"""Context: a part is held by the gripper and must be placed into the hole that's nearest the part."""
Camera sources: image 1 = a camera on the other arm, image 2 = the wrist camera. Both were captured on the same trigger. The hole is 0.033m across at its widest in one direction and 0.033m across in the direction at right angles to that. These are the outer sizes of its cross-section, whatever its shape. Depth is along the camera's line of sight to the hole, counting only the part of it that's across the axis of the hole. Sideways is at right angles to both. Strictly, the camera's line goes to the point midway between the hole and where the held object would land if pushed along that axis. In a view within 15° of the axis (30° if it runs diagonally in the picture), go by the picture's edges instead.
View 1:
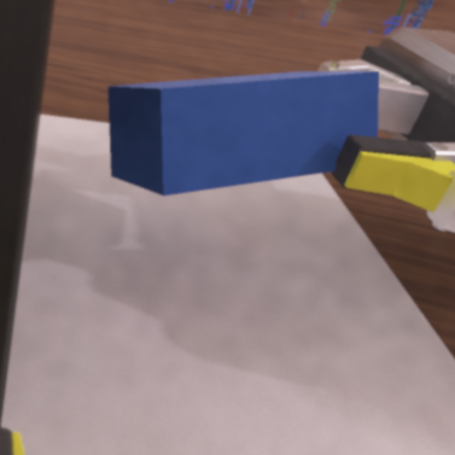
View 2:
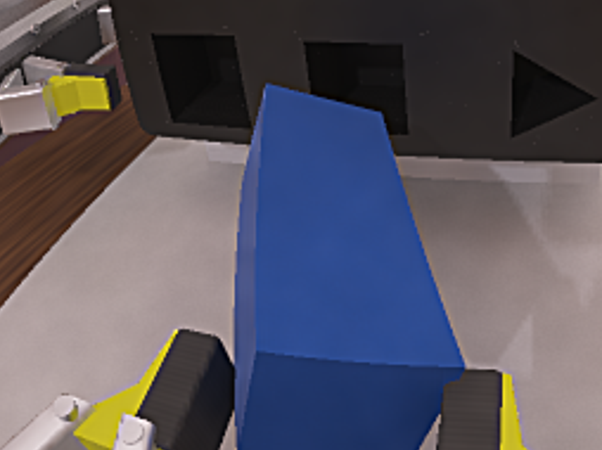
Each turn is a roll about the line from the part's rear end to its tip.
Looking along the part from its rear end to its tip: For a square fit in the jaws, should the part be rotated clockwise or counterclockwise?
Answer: counterclockwise
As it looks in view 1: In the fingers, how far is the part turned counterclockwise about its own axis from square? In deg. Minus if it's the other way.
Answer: 23
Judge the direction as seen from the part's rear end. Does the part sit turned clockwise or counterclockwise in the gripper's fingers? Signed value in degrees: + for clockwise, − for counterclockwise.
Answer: 23
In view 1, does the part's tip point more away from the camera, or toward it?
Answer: toward
